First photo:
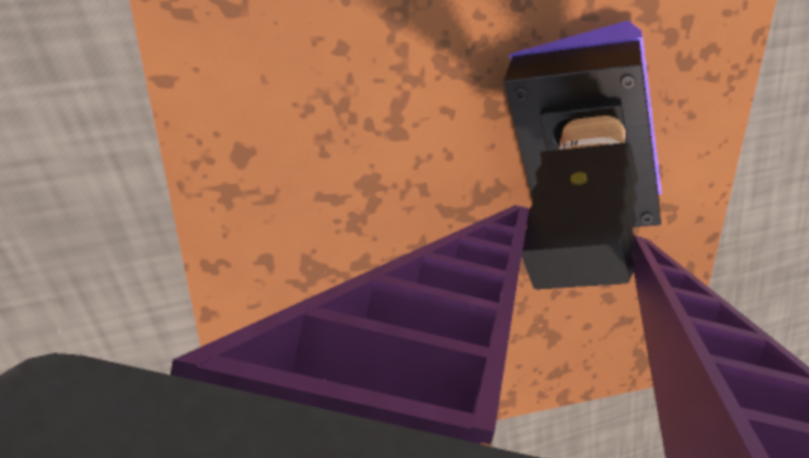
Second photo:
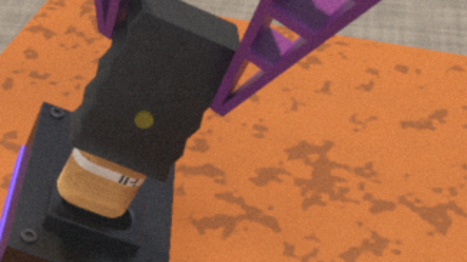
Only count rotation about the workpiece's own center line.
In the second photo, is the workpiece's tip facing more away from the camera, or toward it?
Away
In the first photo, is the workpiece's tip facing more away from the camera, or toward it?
Away
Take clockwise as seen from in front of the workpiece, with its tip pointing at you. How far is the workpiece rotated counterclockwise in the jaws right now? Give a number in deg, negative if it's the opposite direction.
-26
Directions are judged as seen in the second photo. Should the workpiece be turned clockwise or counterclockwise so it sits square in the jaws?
Clockwise
